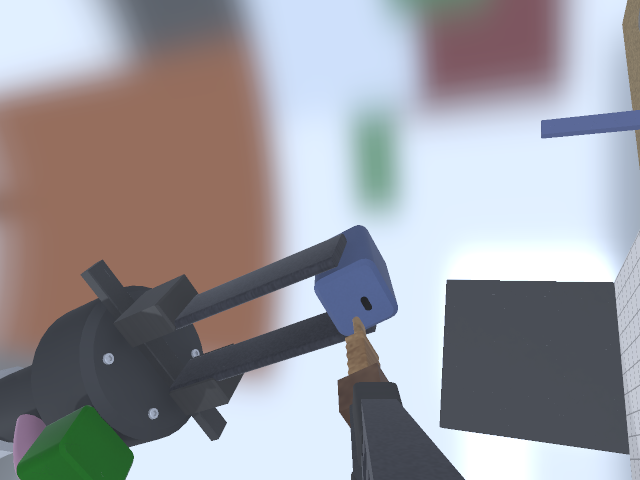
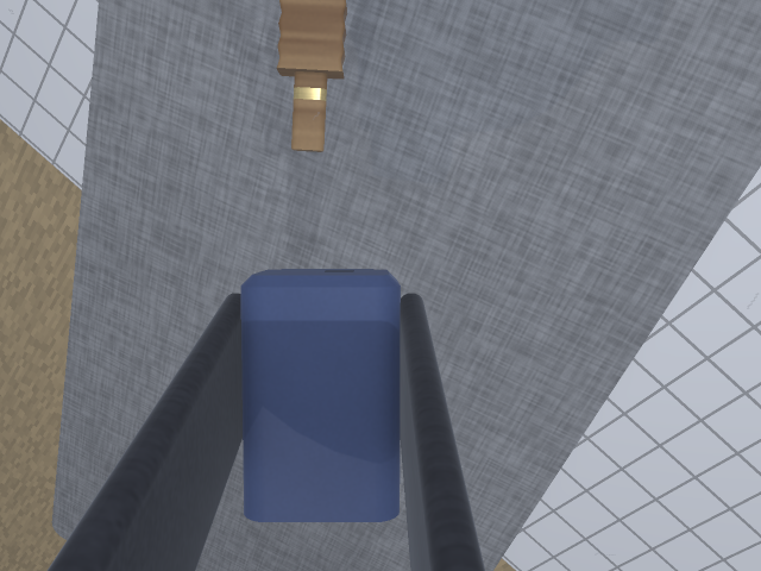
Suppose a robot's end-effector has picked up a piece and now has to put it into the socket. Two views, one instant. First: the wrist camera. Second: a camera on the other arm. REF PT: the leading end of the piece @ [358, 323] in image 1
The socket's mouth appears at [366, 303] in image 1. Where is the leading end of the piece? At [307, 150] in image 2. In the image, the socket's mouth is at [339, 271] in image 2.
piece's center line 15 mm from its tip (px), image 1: [362, 351]
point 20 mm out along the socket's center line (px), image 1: [370, 332]
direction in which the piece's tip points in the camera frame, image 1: [0.00, -0.39, 0.92]
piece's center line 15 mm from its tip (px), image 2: [311, 64]
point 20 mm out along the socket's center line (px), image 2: [339, 161]
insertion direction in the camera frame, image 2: [0.00, 1.00, 0.08]
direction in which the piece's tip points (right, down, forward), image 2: [-0.05, 1.00, 0.08]
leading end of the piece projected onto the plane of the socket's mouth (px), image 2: [308, 271]
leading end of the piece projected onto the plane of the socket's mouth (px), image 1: [355, 293]

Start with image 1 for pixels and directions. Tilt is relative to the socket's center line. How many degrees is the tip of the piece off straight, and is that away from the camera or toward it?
3°, toward the camera

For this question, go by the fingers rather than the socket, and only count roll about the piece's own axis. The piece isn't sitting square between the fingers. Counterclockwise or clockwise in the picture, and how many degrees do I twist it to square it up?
Clockwise, 29°

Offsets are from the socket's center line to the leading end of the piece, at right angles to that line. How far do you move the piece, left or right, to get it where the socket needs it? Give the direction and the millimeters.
3 mm right

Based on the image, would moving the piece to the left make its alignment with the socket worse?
Yes

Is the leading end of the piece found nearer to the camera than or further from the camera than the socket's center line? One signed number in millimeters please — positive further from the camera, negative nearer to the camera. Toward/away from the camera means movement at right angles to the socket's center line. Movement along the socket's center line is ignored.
-5

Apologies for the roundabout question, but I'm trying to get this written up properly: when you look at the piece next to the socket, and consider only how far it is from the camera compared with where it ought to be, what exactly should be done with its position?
Move it farther from the camera

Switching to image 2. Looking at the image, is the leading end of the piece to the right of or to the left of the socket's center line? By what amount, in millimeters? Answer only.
left, 6 mm

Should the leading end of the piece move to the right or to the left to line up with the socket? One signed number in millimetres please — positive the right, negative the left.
6
